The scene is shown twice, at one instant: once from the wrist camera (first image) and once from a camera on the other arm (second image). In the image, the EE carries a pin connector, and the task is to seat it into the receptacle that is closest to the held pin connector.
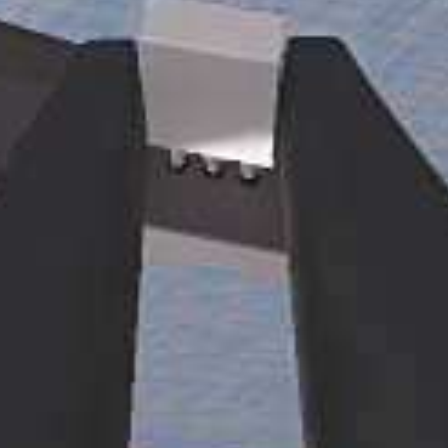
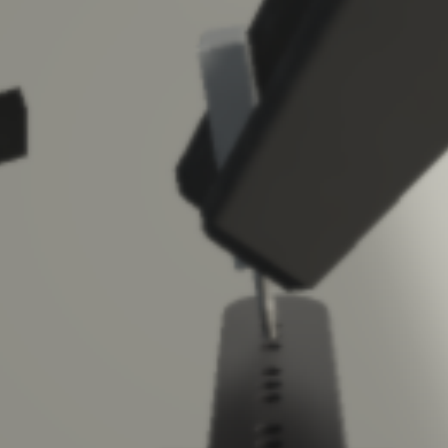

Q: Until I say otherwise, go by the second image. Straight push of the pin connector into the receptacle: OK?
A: Not yet. Tilt the pin connector's rear end 9° right, pivoting on its tip. Then guide it straight in.
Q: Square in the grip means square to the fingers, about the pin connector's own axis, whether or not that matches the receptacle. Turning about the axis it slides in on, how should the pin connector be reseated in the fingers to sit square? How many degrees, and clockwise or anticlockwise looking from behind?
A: 12 degrees anticlockwise
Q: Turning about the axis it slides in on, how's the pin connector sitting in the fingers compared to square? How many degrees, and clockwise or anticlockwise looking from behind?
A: 12 degrees clockwise
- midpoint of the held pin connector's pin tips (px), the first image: [213, 165]
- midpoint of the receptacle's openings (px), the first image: [214, 168]
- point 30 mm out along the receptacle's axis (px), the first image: [214, 90]
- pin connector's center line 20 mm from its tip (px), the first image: [213, 81]
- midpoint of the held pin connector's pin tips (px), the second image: [270, 325]
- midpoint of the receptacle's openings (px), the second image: [270, 335]
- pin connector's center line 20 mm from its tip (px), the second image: [239, 141]
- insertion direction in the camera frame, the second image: [0.00, 0.98, 0.21]
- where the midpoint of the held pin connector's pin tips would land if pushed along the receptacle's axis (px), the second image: [270, 335]
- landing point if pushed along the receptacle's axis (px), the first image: [213, 168]
